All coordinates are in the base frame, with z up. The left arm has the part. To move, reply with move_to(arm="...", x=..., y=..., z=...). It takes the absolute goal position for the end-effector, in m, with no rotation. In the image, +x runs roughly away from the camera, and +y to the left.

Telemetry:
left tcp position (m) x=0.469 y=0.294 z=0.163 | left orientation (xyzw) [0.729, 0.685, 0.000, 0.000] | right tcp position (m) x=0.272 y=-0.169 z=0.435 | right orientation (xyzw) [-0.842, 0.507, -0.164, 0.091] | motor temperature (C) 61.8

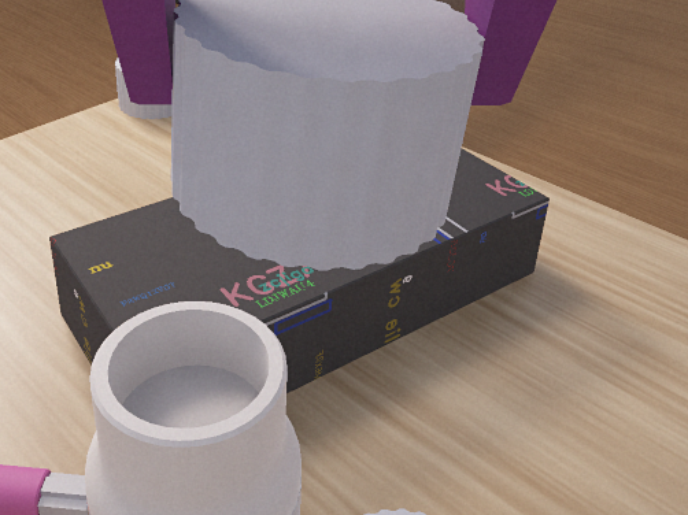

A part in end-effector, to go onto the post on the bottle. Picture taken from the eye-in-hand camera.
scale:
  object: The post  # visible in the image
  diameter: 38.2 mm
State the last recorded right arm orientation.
[-0.842, 0.507, -0.164, 0.091]

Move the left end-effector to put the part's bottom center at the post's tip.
move_to(arm="left", x=0.474, y=0.315, z=0.119)
